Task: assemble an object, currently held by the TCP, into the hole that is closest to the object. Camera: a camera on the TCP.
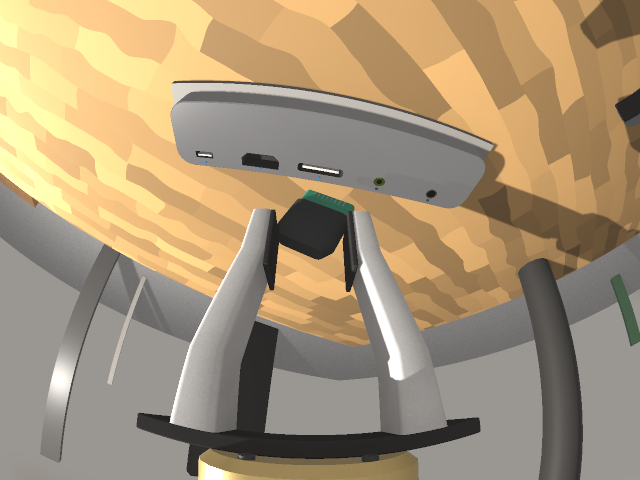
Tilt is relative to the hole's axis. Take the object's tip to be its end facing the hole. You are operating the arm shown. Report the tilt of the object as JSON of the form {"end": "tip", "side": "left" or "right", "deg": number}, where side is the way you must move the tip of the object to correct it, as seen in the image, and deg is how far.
{"end": "tip", "side": "left", "deg": 21}

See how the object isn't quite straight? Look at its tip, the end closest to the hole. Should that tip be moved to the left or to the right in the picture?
Left

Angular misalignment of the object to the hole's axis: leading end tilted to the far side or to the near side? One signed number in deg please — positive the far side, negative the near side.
2

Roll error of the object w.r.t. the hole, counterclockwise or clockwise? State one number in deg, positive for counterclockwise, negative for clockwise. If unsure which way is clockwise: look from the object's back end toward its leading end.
7

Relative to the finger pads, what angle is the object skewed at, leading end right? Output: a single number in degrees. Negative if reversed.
26

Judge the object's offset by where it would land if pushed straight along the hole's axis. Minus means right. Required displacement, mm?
7.5 mm

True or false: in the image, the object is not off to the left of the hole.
True

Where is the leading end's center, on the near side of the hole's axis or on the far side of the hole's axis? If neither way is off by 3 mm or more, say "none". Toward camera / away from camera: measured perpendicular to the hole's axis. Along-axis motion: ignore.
none

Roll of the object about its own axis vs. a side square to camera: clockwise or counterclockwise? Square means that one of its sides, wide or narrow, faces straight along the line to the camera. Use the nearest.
Counterclockwise
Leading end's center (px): [330, 200]
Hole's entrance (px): [320, 170]
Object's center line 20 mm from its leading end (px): [314, 224]
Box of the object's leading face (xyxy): [307, 189, 354, 212]
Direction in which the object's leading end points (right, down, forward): [0.43, -0.68, 0.59]
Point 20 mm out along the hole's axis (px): [317, 191]
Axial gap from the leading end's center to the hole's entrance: 2.55 cm
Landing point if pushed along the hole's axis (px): [332, 172]
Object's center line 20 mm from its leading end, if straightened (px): [328, 228]
